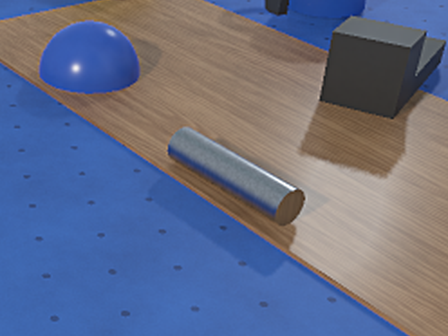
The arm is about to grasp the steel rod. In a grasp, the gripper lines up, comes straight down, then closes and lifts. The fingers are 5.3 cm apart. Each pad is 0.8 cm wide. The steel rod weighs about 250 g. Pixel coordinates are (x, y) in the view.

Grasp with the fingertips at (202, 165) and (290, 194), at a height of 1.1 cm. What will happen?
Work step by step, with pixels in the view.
Way in: a finger hits the steel rod at (207, 148).
Answer: A finger hits the steel rod on the way in.
